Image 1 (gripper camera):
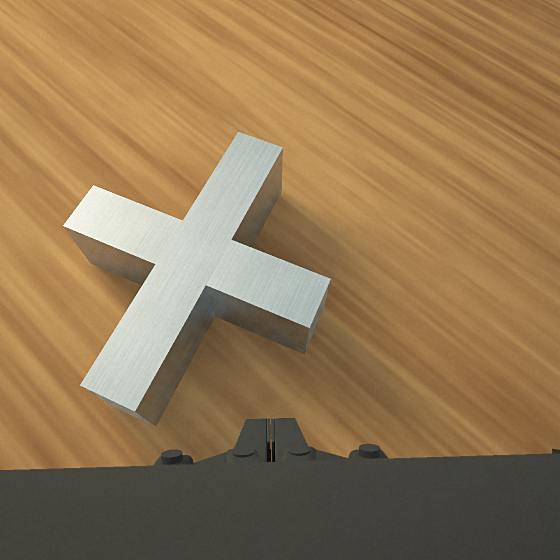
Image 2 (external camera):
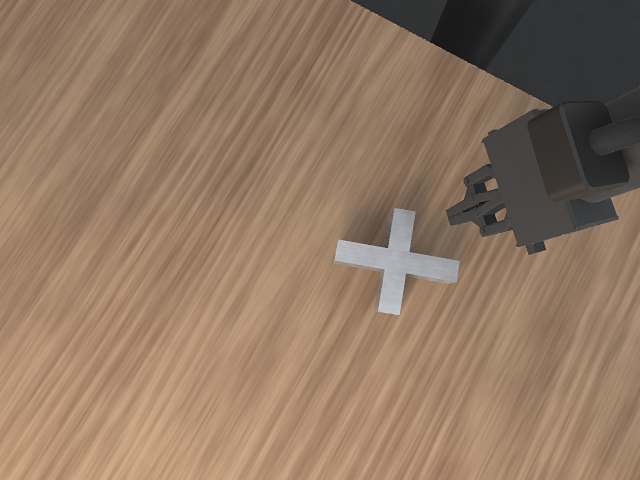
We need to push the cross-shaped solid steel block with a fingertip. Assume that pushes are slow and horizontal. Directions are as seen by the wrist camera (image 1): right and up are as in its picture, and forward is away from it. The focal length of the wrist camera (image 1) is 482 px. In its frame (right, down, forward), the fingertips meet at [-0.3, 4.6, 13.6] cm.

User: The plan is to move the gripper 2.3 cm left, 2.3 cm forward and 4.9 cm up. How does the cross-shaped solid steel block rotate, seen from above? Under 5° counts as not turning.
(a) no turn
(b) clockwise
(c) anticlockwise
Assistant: a
